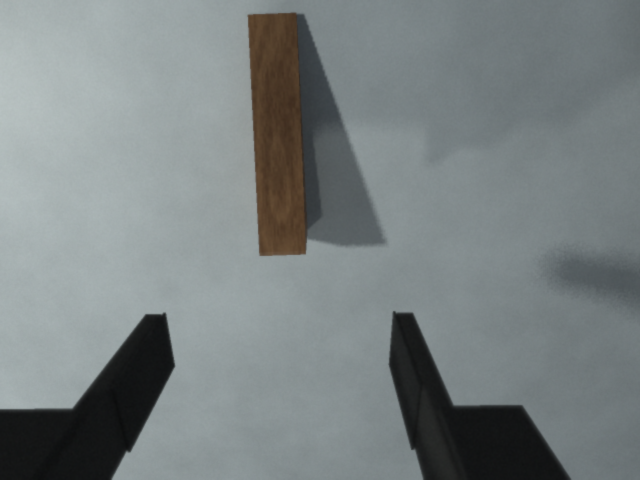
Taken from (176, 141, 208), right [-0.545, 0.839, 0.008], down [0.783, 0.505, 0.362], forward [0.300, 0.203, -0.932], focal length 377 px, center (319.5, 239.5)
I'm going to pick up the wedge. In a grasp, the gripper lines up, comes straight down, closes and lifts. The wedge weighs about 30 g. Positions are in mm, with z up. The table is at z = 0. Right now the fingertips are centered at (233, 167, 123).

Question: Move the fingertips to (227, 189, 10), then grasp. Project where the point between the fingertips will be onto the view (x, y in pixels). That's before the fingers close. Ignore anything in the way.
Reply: (339, 225)

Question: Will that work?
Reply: No

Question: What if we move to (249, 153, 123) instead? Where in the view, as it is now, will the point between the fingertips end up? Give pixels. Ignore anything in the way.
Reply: (206, 358)

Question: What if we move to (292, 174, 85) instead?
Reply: (231, 393)

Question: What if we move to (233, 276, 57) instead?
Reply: (484, 358)

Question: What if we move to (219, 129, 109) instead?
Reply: (191, 208)
